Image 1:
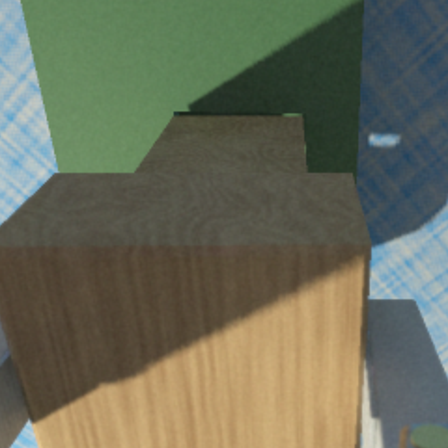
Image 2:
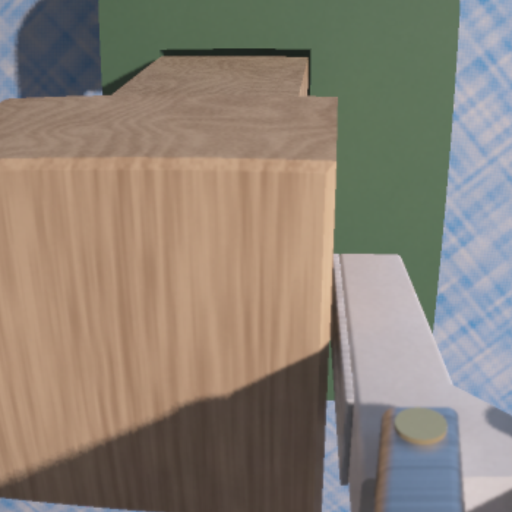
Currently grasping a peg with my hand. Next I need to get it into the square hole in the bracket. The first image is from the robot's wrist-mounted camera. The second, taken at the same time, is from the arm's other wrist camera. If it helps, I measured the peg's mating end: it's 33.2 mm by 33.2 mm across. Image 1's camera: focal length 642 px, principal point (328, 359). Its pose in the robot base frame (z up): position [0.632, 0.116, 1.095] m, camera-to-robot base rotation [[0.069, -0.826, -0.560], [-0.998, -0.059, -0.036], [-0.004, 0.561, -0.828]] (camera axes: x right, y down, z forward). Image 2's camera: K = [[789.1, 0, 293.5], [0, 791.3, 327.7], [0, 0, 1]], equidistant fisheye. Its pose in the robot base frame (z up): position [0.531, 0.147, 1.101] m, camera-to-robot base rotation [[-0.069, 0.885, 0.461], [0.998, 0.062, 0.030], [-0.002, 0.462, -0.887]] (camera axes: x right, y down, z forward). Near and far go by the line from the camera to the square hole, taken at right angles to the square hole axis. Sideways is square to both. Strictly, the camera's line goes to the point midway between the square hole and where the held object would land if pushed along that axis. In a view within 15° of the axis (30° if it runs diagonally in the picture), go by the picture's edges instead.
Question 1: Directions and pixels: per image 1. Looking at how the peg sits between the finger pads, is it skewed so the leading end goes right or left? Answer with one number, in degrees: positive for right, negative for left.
-3.1
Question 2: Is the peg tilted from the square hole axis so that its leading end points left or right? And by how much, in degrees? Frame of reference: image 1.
2.3° left
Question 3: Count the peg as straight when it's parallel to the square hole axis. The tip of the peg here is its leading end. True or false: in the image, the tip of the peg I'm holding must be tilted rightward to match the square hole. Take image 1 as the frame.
True
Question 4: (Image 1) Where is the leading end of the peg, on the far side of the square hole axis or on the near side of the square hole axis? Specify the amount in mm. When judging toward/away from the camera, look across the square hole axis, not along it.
0.5 mm to the near side
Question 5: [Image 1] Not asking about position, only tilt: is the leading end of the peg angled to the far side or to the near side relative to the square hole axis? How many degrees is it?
2.5° to the far side
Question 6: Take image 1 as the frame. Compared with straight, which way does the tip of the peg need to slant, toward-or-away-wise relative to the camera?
Toward the camera
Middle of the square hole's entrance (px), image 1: (243, 177)
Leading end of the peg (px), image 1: (242, 179)
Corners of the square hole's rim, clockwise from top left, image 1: (173, 111), (305, 113), (306, 236), (187, 235)
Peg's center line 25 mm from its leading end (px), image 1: (235, 211)
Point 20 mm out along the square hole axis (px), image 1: (234, 203)
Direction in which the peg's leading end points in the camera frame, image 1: [-0.05, -0.54, 0.84]
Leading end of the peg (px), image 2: (234, 127)
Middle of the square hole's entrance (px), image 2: (235, 121)
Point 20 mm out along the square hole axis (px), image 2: (228, 142)
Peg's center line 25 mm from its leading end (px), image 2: (218, 158)
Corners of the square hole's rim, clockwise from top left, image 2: (159, 49), (311, 49), (308, 193), (164, 192)
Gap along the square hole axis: 3.3 mm
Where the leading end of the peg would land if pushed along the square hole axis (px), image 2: (235, 123)
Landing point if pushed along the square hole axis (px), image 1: (243, 175)
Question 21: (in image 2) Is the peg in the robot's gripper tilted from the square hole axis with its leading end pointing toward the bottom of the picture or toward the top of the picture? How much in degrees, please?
1.4° up
